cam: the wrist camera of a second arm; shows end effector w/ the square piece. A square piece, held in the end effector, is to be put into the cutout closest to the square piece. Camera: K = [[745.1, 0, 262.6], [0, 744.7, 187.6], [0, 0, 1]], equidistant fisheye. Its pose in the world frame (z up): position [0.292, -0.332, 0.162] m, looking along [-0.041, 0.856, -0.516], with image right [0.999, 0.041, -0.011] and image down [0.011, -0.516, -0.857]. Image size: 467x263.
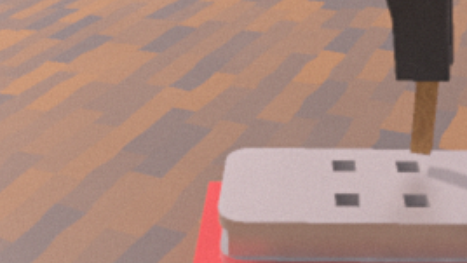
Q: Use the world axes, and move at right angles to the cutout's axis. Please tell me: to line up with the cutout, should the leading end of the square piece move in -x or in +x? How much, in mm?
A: -x, 4.4 mm
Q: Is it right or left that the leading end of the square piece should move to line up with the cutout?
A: Left
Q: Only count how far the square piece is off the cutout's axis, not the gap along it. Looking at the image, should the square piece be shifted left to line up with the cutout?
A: Yes
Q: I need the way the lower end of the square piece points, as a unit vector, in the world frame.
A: [0.00, 0.00, -1.00]
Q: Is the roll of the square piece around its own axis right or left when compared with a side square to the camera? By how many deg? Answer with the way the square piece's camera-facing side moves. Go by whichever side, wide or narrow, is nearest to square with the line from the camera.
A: Unclear from this view: probably between 18.0° left and 22.0° right. I'd look again from closer, or from another side.
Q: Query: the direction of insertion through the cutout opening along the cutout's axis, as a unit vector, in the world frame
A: [0.00, 0.00, -1.00]
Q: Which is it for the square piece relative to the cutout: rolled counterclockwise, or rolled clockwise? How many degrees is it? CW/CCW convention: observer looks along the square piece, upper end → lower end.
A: Can't tell exactly from this view: somewhere between 30.0° clockwise and 10.0° counterclockwise. A closer look or another angle would help.
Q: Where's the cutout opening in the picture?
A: [407, 166]
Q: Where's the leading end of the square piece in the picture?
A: [421, 150]
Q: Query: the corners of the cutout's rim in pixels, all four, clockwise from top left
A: [394, 160], [417, 161], [420, 172], [397, 172]
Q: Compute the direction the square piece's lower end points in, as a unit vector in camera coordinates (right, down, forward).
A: [0.01, 0.86, 0.52]
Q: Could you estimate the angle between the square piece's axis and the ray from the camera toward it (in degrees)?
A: 62.4°
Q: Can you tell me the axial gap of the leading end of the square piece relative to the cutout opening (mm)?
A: 6.9 mm
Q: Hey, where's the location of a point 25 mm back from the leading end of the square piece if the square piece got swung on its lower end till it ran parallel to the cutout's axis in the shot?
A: [427, 86]
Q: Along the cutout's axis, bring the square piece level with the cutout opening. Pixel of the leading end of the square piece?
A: [419, 166]
